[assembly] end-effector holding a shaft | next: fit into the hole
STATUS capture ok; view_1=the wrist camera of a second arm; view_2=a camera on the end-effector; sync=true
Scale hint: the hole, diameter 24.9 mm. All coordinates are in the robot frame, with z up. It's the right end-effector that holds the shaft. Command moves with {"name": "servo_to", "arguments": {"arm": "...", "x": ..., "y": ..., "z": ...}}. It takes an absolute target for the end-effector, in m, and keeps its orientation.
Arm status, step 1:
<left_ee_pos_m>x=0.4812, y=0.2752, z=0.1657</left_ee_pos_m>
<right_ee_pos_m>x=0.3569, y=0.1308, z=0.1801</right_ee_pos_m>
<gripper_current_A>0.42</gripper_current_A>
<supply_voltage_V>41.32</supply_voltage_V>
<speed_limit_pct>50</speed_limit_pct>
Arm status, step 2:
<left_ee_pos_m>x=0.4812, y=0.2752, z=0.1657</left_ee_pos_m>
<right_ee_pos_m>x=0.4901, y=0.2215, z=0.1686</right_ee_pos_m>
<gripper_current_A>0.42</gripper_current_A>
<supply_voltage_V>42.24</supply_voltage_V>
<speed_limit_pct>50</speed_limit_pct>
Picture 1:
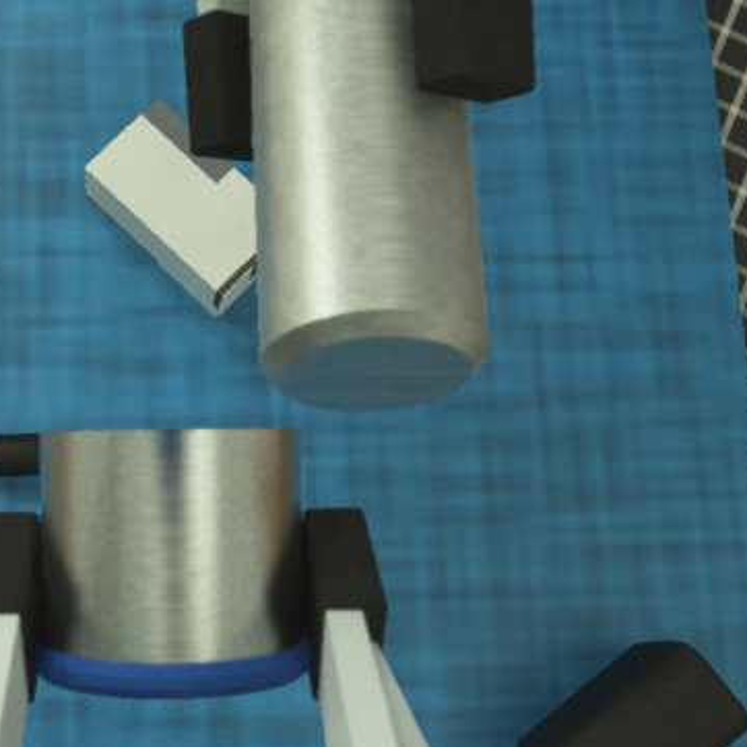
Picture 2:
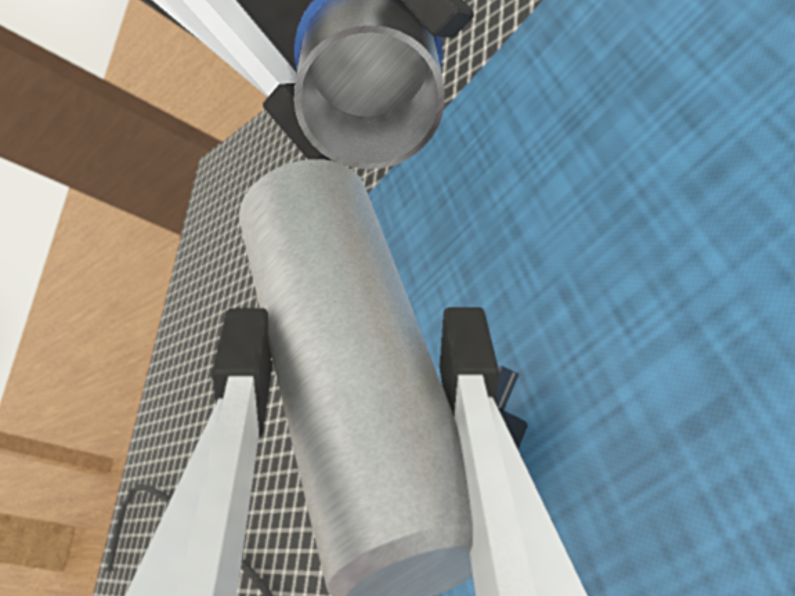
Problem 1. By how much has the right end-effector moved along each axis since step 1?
x=0.1332, y=0.0907, z=-0.0115
